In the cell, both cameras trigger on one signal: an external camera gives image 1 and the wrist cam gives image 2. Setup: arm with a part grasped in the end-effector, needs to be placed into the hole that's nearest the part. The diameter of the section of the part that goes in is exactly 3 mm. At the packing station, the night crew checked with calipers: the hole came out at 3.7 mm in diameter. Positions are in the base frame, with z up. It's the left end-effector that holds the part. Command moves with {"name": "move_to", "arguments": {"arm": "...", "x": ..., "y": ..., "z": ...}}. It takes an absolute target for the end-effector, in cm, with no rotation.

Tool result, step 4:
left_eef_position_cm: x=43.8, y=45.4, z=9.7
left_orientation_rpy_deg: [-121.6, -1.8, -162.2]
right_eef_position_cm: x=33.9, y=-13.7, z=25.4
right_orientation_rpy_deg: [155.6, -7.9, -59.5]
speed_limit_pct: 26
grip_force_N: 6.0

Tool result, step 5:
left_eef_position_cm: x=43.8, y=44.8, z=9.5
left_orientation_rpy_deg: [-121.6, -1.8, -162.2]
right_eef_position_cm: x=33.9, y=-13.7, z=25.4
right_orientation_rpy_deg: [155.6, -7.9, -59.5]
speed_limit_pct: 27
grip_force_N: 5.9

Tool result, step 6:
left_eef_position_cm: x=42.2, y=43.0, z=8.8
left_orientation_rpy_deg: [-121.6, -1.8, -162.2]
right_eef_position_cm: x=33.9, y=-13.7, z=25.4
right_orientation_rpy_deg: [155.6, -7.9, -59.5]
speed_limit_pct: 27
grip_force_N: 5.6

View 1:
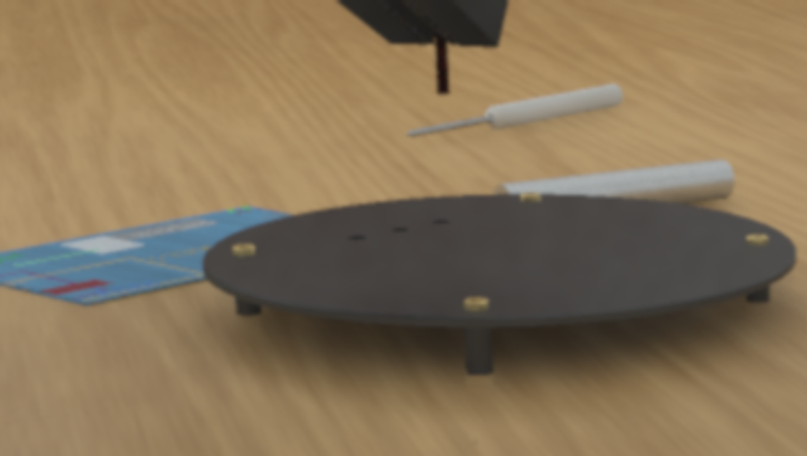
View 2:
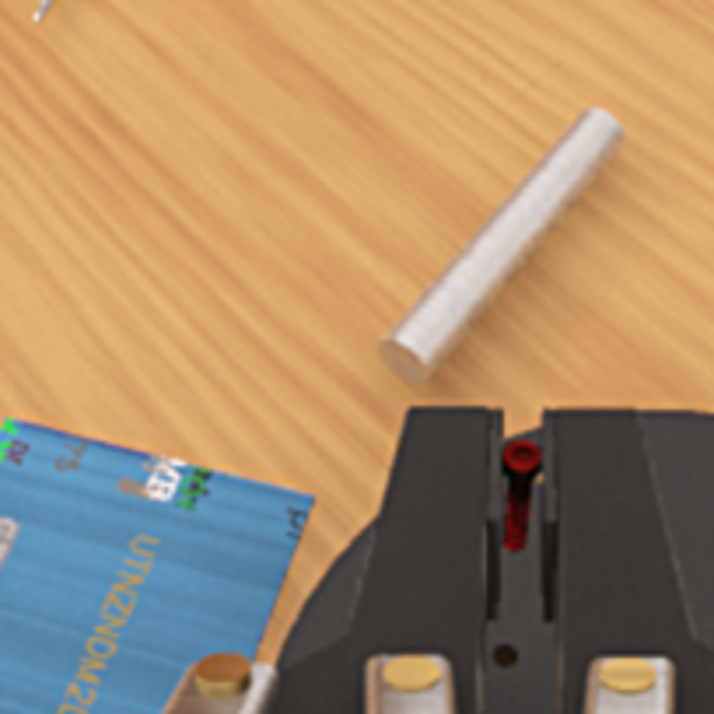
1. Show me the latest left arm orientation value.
[-121.6, -1.8, -162.2]
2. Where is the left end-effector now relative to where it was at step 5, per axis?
x=-1.6, y=-1.8, z=-0.7
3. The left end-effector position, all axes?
x=42.2, y=43.0, z=8.8
